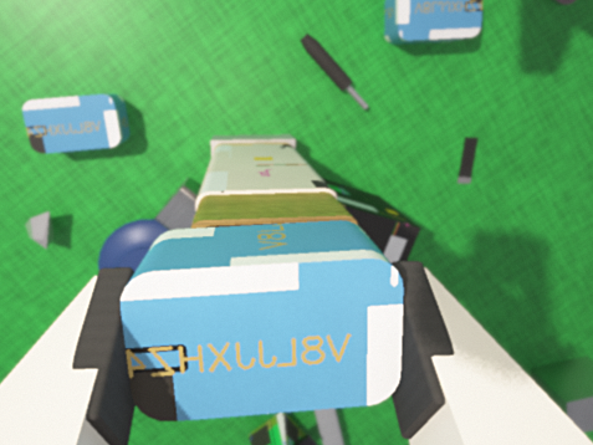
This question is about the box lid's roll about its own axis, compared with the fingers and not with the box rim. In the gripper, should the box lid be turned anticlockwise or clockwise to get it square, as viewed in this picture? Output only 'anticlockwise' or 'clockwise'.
clockwise
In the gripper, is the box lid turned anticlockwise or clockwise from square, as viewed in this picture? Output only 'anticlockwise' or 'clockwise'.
anticlockwise
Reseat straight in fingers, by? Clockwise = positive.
+2°
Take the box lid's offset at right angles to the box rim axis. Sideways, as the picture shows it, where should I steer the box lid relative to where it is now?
Further right
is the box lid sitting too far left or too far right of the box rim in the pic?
too far left
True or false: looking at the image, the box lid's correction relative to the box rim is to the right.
True
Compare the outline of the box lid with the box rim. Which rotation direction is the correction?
Clockwise
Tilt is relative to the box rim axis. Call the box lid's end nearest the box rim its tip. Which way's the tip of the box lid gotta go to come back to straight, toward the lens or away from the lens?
Toward
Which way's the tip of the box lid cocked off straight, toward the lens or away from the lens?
Away
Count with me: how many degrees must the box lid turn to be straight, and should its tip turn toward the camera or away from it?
2 degrees, toward the camera.
